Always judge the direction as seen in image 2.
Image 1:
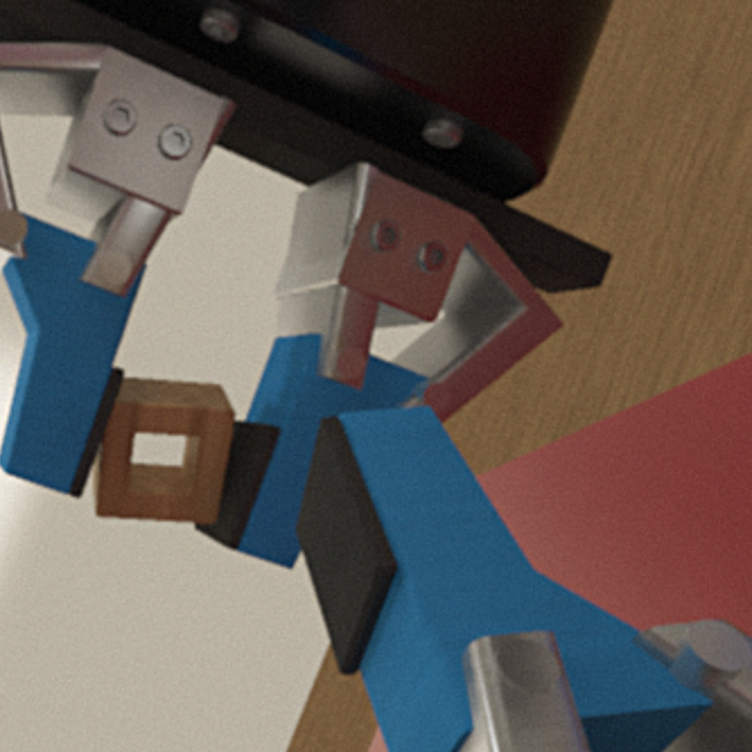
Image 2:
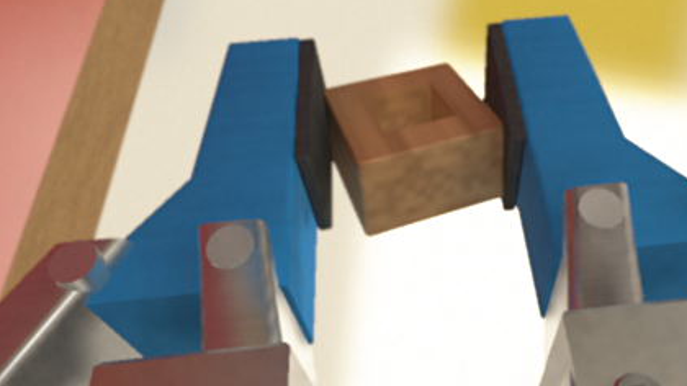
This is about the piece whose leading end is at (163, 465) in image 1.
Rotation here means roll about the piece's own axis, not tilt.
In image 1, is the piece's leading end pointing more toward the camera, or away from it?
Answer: Toward
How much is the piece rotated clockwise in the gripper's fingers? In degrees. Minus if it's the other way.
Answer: -17
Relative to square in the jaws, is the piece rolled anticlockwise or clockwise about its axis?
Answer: Anticlockwise
